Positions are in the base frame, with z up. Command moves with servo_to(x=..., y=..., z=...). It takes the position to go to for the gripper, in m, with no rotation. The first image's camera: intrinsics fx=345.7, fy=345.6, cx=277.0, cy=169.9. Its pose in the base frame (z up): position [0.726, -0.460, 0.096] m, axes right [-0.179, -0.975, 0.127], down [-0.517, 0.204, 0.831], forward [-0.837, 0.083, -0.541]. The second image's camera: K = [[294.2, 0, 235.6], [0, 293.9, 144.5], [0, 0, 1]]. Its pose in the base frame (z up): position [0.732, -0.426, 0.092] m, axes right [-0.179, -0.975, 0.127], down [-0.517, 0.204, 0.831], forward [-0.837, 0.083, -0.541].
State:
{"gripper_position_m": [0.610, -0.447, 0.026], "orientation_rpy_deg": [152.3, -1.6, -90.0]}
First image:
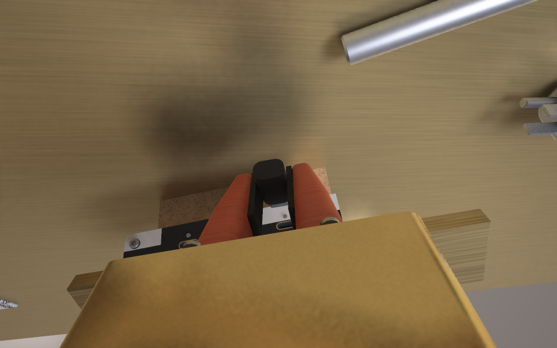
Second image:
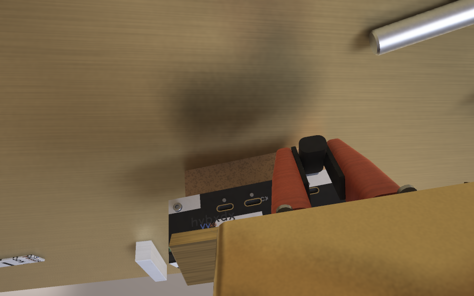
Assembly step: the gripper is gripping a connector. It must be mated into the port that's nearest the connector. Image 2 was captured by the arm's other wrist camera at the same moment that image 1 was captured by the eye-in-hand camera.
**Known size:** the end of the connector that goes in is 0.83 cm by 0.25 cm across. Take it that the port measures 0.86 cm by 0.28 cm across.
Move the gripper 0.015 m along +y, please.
servo_to(x=0.610, y=-0.432, z=0.026)
